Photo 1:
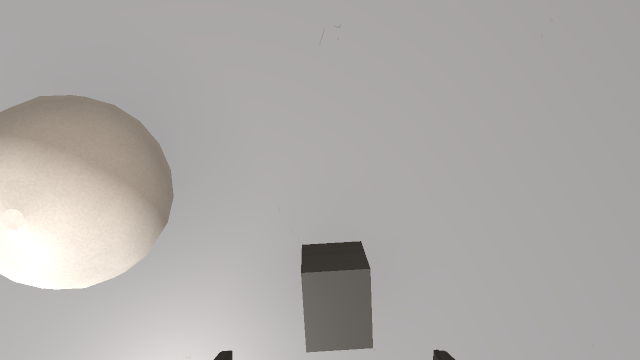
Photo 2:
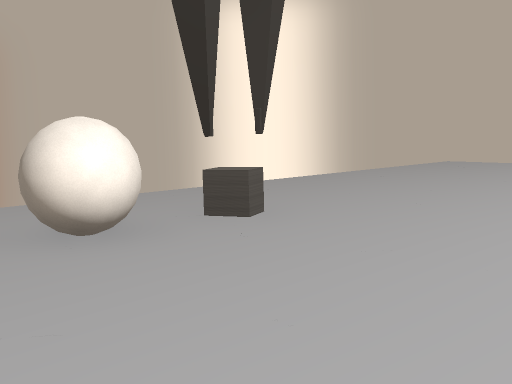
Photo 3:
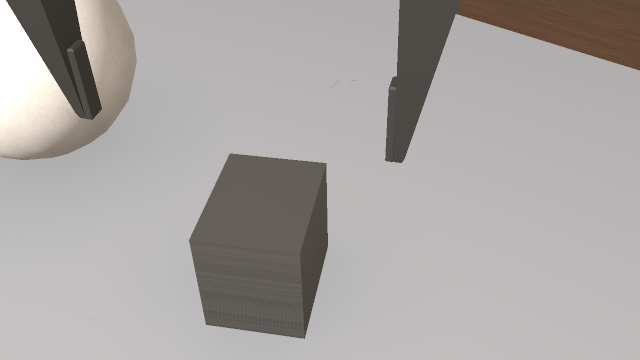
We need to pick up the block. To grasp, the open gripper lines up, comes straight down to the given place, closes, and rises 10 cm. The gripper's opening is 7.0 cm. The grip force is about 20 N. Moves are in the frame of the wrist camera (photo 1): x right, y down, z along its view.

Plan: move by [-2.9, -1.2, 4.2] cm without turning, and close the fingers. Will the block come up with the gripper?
No
